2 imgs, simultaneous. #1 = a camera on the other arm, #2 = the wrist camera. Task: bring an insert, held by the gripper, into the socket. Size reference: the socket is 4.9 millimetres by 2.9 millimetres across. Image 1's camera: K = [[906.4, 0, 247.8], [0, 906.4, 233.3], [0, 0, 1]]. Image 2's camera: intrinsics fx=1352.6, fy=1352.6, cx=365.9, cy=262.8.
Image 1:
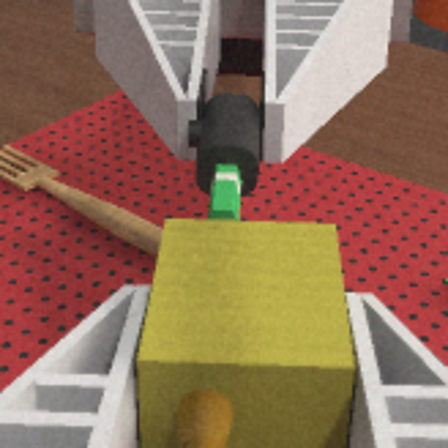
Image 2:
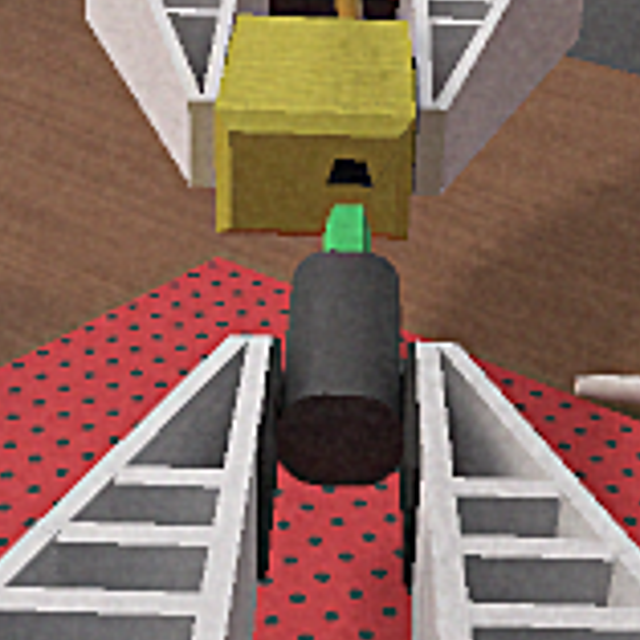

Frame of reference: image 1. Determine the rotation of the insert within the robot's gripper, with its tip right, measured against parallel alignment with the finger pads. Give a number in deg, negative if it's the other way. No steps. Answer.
0
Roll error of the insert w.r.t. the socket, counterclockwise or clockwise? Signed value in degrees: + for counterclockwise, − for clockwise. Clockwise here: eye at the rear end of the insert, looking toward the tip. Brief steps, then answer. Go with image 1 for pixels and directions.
Across its tip, its midline runs from (207, 217) to (238, 218)
Matched to the socket, that would run from (207, 217) to (238, 218)
So it's rolled about 0°
Answer: 0
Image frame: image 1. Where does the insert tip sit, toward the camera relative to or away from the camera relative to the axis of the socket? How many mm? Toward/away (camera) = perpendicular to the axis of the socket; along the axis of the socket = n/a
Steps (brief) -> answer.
Image 1: tip at (222, 217), socket at (219, 254)
Image 2: tip at (348, 217), socket at (349, 173)
Let g be the gap along the axis, d the offset away from image 1's camera, and s the offset to the right in image 1
s ≈ 0.0 mm
In image 1 it looks 5.1 mm out along the axis: 0.52 g - 0.86 d = 5.1
In image 2 it looks 4.3 mm out along the axis: 0.44 g + 0.9 d + 0.06 s = 4.3
Solving: g = 9.8 mm, d = 0.0 mm
Answer: 0.0 mm
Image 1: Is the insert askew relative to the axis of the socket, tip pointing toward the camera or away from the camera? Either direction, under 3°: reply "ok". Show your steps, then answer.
Tip at (222, 217)
30 mm back along its center line: (230, 131)
If it were straight, that would be at (230, 131)
The difference has a component of 0.0 px toward the camera
At about 5.53 px/mm, that's 0.0 / 5.53 = 0.0 mm
Its rear end leans asin(0.0 / 30) = 0° that way
Answer: ok
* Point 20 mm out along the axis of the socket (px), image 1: (225, 185)
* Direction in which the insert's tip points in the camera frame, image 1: [-0.02, 0.50, -0.87]
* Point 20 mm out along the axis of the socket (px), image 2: (346, 268)
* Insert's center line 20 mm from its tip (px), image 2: (344, 326)
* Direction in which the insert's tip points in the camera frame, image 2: [0.01, -0.50, 0.87]
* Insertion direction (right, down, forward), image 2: [0.01, -0.50, 0.87]
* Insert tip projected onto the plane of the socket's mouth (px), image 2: (349, 173)
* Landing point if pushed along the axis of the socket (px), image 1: (219, 254)
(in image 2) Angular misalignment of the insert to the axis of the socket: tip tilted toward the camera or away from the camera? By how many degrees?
0°
